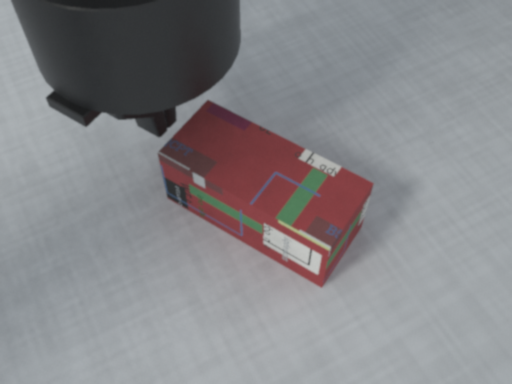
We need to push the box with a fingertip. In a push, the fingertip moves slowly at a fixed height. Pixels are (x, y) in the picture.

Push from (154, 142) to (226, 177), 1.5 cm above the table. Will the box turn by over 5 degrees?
No
